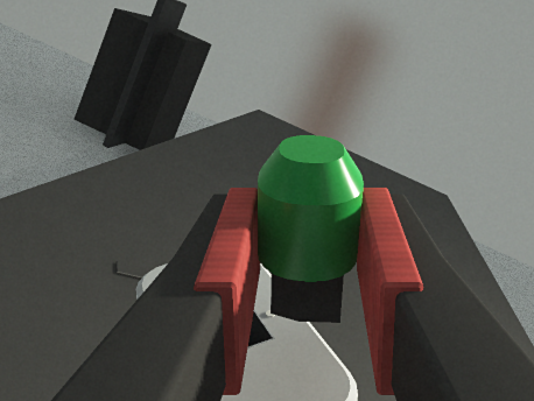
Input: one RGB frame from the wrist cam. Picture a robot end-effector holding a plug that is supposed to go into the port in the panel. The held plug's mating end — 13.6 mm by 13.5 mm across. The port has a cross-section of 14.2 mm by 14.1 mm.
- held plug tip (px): (305, 300)
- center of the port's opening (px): (228, 328)
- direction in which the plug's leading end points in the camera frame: [-0.04, 0.91, 0.40]
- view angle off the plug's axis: 52 degrees
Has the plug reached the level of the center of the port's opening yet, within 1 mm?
no
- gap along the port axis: 9 mm
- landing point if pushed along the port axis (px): (303, 333)
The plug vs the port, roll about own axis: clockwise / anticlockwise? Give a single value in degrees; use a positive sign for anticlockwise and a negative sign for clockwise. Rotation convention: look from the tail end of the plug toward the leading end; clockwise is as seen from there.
-29
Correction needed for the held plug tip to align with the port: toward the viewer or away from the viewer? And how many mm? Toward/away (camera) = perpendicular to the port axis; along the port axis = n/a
away, 2 mm
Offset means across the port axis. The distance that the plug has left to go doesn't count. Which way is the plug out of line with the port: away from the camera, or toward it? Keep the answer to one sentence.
It is out of line toward the camera.
